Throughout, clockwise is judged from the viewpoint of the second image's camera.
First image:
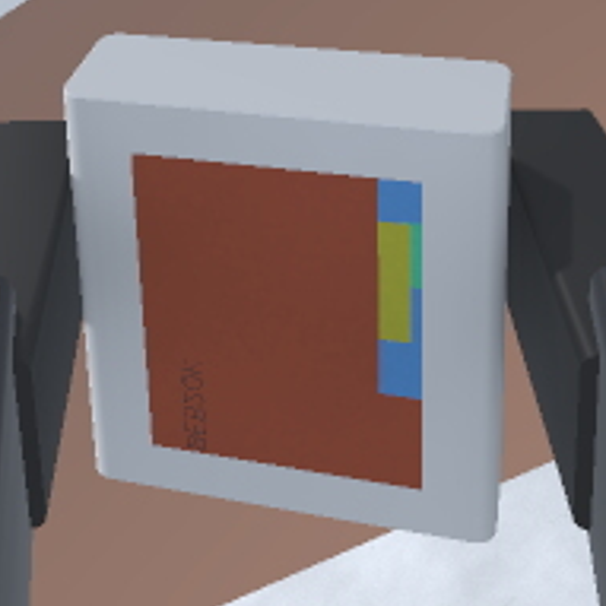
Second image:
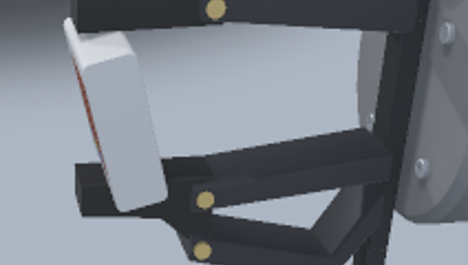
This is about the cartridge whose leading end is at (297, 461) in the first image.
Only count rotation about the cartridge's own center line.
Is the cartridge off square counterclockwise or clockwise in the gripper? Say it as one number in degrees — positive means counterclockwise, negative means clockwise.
13
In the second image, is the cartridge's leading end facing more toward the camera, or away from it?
Toward
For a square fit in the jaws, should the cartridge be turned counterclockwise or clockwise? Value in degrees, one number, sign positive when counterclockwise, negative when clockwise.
-13
